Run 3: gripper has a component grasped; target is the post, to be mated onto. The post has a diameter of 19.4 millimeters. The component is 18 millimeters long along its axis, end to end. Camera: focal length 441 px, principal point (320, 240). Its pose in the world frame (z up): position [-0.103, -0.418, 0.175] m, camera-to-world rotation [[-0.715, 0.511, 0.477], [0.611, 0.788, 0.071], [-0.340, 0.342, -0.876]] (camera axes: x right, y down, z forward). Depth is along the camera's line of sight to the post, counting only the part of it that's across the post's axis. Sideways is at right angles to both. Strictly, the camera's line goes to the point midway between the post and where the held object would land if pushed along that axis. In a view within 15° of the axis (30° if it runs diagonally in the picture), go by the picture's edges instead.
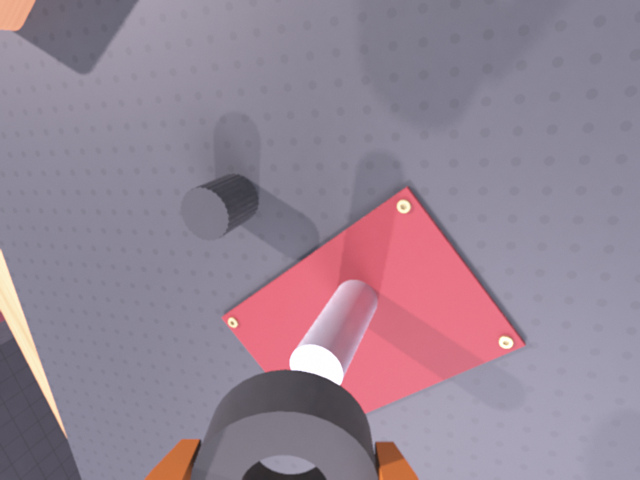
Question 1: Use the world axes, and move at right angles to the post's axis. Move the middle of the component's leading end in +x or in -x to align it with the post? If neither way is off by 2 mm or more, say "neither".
+x
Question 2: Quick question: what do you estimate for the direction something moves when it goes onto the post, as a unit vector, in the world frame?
[0.00, 0.00, -1.00]
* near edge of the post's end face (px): (326, 350)
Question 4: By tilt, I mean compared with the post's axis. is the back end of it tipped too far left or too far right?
right
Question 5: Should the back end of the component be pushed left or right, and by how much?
Left, 15°
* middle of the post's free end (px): (315, 369)
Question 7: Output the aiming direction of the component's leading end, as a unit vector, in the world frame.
[0.33, -0.13, -0.94]
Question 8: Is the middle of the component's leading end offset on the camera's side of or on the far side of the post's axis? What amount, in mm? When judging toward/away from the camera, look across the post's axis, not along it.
camera's side, 5 mm
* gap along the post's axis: 35 mm
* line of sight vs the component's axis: 39°
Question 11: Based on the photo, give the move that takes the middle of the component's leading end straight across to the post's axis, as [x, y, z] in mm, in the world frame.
[6.0, -1.3, 0.0]
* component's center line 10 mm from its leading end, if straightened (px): (274, 470)
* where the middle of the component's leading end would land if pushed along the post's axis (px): (330, 365)
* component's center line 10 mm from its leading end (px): (287, 468)
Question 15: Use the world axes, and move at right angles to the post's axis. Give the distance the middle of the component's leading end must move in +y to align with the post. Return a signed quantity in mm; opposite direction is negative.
-1
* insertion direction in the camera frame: [0.34, -0.34, 0.88]
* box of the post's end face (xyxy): [290, 345, 342, 392]
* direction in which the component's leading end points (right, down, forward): [0.01, -0.25, 0.97]
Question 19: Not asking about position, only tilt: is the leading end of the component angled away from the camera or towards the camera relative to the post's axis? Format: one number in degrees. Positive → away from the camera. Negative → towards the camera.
14
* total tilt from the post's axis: 21°
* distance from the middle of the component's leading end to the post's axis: 6 mm
